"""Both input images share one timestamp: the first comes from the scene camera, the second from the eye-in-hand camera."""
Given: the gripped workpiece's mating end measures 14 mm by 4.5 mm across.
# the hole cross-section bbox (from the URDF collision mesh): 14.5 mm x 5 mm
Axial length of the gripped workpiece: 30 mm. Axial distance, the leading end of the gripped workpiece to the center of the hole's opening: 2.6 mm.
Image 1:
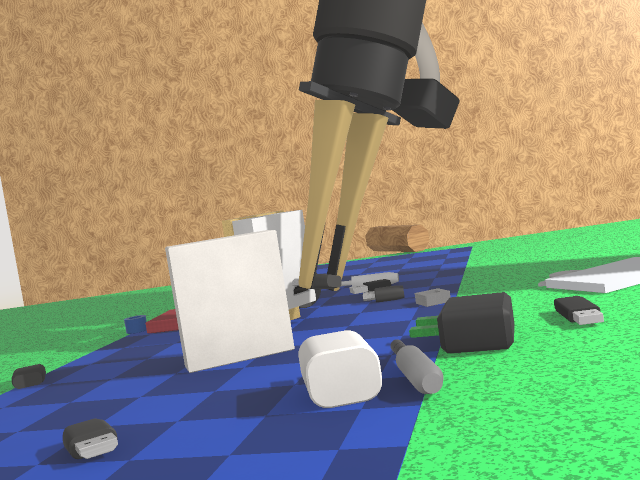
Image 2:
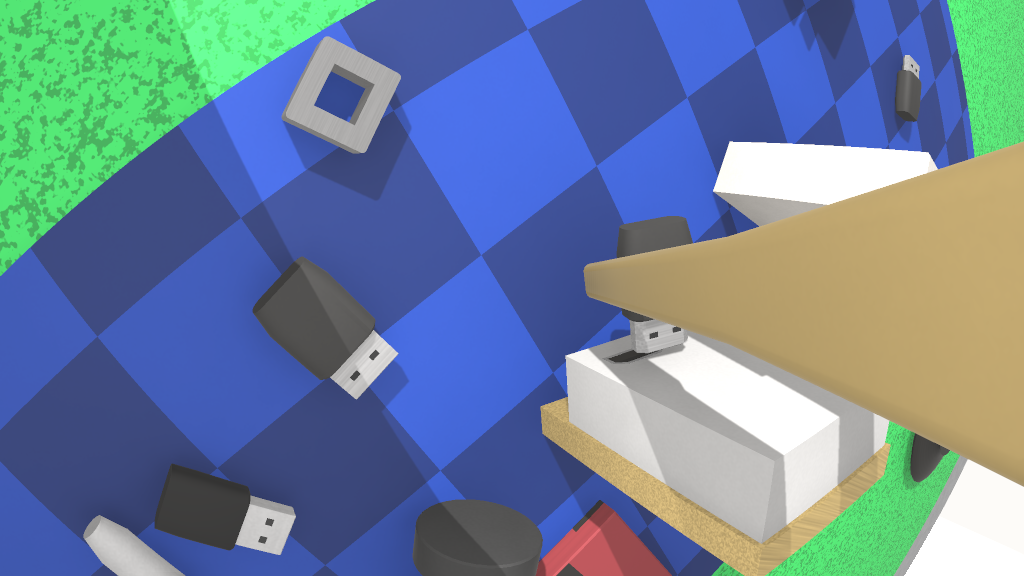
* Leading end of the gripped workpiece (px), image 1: (298, 282)
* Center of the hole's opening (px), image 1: (300, 288)
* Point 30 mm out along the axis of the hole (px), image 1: (334, 287)
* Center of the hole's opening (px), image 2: (636, 353)
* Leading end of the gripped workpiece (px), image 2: (661, 345)
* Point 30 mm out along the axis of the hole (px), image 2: (633, 232)
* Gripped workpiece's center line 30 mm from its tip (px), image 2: (653, 222)
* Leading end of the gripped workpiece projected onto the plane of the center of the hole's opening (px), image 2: (661, 355)
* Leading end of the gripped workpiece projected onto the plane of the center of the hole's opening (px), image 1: (295, 282)
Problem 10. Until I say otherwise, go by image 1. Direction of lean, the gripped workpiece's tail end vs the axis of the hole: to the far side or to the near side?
Far side
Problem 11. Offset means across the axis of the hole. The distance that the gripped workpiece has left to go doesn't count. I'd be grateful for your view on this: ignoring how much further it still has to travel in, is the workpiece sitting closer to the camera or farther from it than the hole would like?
closer
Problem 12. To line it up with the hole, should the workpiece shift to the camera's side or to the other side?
the other side
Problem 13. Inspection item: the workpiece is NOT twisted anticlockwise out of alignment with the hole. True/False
True
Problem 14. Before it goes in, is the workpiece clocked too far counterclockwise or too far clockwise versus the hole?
clockwise
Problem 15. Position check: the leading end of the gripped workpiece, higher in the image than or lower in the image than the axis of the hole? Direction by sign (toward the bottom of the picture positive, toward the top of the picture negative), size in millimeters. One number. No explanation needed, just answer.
-4.2
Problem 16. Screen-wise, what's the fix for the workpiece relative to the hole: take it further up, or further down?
Take it further down on the screen.
